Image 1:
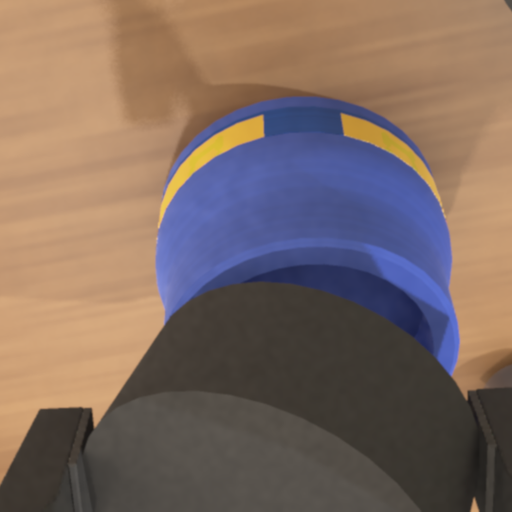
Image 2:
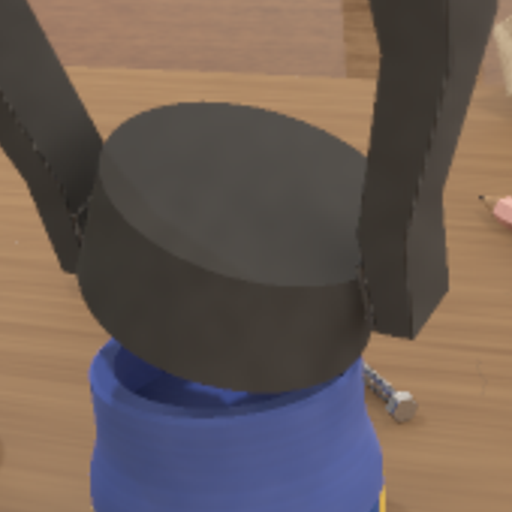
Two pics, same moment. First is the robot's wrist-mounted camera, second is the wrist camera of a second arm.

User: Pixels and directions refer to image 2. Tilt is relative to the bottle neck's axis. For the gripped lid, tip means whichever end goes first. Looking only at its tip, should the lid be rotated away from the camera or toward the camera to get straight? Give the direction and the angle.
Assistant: Toward the camera, 14.3°

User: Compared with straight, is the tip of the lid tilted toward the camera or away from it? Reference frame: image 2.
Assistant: The tip is tilted 14.3° away from the camera.

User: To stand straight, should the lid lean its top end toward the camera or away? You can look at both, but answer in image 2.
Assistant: away

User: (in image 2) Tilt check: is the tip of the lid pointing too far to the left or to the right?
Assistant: left

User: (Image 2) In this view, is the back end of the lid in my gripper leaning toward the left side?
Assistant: No

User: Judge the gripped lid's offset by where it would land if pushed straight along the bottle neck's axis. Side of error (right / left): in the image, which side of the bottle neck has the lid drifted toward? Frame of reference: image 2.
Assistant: Right

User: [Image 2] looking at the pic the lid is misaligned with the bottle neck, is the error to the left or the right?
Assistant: to the right
